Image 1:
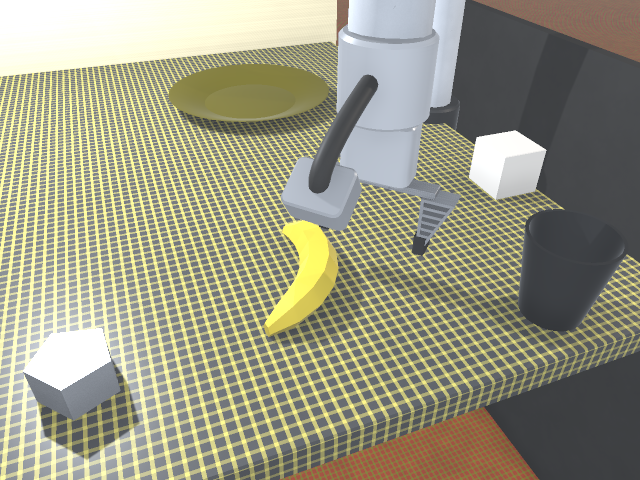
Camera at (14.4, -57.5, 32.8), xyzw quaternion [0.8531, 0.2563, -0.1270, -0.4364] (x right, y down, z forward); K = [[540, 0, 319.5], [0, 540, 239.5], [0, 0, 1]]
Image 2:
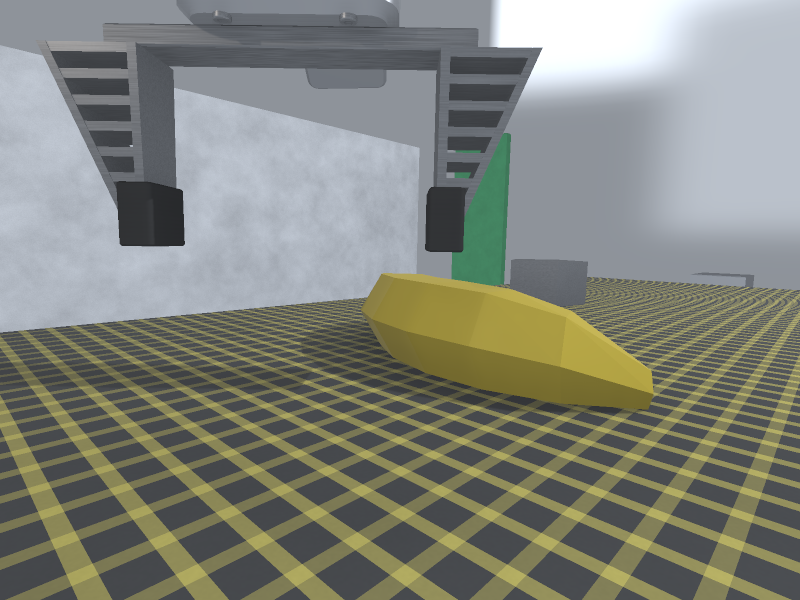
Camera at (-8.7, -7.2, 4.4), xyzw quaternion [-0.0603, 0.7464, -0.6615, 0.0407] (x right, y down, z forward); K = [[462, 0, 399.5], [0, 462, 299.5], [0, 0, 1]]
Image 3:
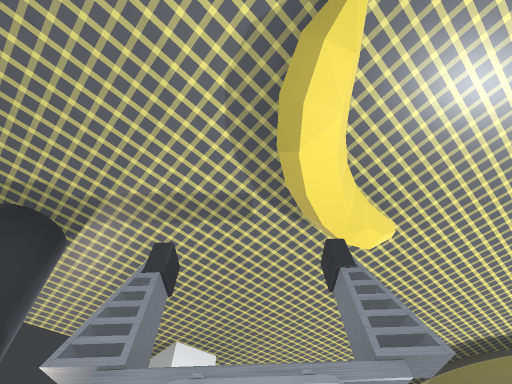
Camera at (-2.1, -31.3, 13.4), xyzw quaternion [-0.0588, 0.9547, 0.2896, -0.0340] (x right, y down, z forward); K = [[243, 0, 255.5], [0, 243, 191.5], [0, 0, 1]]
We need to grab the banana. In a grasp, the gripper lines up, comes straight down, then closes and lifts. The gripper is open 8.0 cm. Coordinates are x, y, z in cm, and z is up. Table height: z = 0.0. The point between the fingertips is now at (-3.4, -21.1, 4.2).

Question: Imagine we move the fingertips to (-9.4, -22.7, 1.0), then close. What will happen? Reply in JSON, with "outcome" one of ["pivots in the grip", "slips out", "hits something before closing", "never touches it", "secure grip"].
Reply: {"outcome": "secure grip"}

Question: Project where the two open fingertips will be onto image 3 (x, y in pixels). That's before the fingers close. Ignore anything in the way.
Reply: (282, 206) and (404, 203)

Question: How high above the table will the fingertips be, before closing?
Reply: 1.0 cm

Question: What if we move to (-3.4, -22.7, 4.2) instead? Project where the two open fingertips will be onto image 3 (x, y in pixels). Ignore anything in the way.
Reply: (176, 234) and (331, 230)

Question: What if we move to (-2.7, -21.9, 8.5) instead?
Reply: (129, 327) and (337, 321)

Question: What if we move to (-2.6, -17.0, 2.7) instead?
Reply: (173, 278) and (289, 275)

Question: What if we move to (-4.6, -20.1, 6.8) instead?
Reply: (189, 313) and (352, 308)

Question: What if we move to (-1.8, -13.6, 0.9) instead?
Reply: (170, 285) and (267, 282)

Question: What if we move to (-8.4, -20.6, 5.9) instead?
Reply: (268, 294) and (418, 290)

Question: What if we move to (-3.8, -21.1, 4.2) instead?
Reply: (184, 255) and (329, 252)
